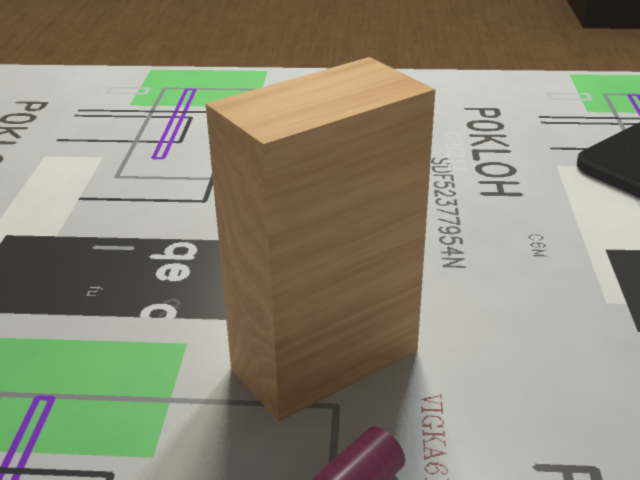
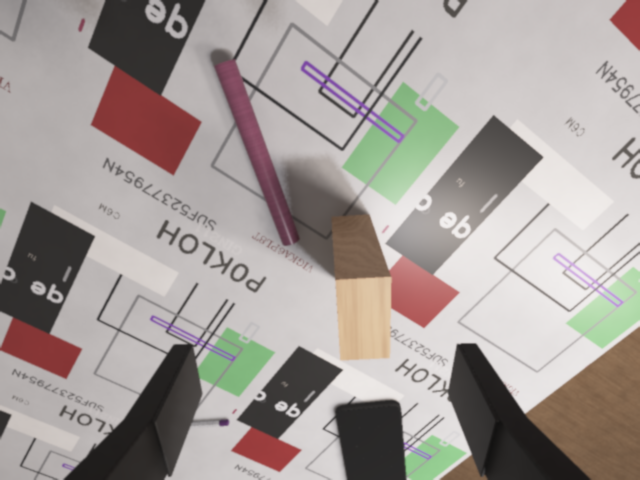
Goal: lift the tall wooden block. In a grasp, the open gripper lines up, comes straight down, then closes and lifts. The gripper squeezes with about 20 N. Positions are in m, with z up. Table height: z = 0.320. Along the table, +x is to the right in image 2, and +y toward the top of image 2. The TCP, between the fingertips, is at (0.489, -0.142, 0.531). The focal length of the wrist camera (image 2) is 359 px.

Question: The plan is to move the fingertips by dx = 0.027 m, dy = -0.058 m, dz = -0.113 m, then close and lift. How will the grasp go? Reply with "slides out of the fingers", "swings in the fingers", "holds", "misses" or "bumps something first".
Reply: holds

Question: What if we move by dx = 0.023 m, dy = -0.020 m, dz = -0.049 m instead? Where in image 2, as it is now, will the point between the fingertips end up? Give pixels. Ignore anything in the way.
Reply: (372, 324)

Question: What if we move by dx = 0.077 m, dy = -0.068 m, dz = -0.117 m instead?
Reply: (434, 318)

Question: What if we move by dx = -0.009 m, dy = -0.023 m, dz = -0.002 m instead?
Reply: (297, 416)

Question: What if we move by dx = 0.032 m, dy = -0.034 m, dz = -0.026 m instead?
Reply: (400, 384)

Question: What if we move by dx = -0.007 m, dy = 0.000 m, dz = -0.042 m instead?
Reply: (307, 294)

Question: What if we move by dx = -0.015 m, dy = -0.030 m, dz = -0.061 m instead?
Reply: (293, 323)

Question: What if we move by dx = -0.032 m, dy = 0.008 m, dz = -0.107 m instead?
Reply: (268, 219)

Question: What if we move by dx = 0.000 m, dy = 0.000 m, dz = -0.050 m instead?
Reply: (323, 285)
